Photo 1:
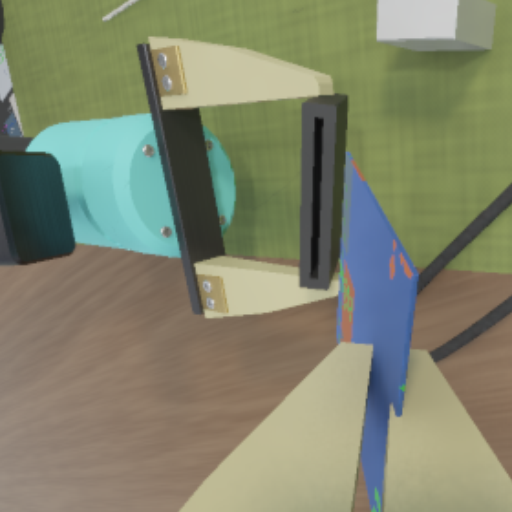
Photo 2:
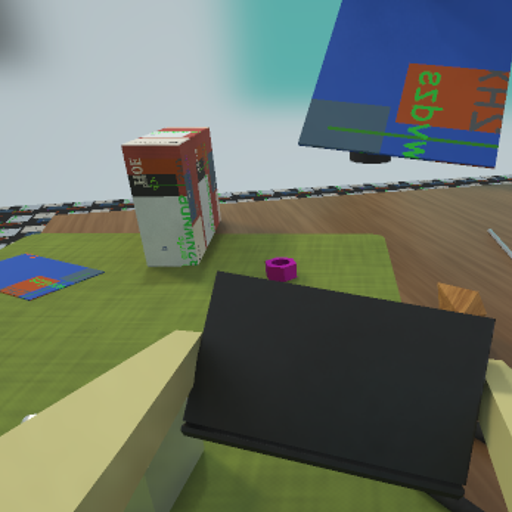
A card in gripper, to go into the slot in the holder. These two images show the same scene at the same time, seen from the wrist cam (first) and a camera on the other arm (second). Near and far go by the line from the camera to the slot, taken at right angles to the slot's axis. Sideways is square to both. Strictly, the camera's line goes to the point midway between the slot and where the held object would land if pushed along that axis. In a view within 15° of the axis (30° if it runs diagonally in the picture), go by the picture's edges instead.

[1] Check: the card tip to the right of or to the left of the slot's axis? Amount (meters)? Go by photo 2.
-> 0.003 m right

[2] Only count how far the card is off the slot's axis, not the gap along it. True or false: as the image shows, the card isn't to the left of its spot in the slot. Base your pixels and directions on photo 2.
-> True

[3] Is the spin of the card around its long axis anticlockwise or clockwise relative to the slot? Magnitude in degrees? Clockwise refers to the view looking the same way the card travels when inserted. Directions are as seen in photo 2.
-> 0°

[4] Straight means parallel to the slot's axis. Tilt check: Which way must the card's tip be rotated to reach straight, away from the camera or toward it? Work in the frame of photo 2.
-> The tip must be rotated 12° away from the camera.

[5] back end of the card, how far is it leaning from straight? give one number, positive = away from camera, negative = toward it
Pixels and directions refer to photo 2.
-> +12°

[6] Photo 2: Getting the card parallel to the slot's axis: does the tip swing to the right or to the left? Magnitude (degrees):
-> 2° right

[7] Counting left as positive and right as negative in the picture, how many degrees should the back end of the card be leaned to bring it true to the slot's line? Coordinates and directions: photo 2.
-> 2°

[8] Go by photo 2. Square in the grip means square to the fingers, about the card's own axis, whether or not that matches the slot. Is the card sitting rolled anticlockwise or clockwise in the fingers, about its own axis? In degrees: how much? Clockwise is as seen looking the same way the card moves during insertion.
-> 0°

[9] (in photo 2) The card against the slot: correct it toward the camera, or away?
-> toward the camera

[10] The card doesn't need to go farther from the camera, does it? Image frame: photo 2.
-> No, it doesn't.
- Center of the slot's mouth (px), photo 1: (316, 203)
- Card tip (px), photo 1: (342, 250)
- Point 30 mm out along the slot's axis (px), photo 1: (301, 229)
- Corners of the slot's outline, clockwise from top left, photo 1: (314, 117), (323, 118), (318, 279), (310, 278)
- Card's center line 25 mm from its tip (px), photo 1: (352, 284)
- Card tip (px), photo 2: (393, 156)
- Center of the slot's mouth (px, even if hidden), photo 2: (352, 298)
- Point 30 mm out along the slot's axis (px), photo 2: (377, 177)
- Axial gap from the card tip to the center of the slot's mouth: 0.043 m
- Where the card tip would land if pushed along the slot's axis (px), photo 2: (361, 310)
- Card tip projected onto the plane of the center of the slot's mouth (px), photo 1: (356, 210)
